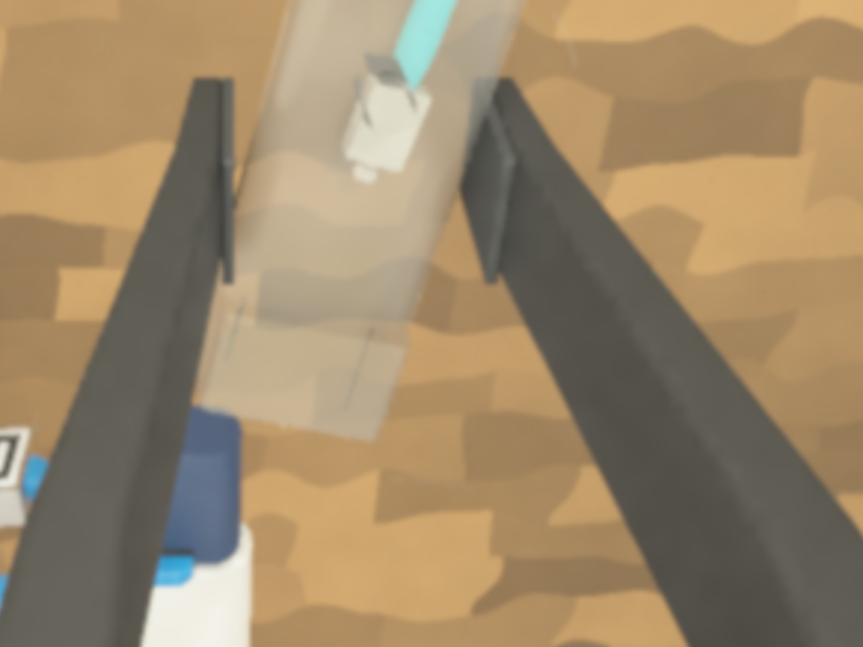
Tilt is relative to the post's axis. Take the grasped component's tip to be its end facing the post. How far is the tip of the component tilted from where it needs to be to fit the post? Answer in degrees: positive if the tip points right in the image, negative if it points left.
-13°

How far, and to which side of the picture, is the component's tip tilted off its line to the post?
13° to the left

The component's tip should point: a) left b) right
b

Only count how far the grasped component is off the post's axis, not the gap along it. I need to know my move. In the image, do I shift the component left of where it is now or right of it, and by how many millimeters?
Left of it, 16 mm

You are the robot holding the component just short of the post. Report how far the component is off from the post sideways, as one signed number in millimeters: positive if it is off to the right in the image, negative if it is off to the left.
+16 mm

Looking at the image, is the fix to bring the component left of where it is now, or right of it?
The fix is to bring it left.

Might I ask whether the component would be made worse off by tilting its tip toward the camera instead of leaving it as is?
Yes

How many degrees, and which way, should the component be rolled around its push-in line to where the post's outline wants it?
4° clockwise.

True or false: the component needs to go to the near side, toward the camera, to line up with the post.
False
